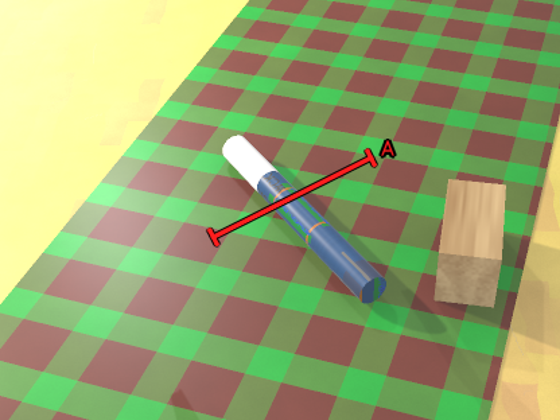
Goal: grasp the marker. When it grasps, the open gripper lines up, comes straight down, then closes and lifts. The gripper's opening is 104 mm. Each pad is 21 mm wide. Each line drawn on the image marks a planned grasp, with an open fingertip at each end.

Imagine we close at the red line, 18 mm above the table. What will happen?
The fingers miss it, and close on air.
